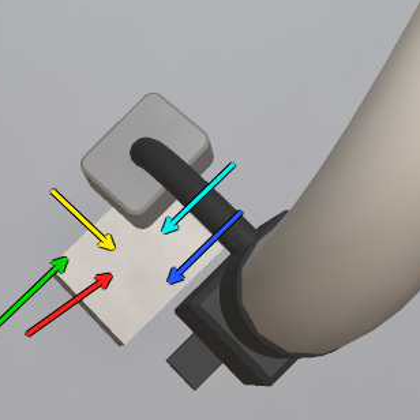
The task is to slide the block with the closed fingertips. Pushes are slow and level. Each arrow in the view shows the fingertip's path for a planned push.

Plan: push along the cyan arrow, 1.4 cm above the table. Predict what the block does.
It slides along with almost no turn.
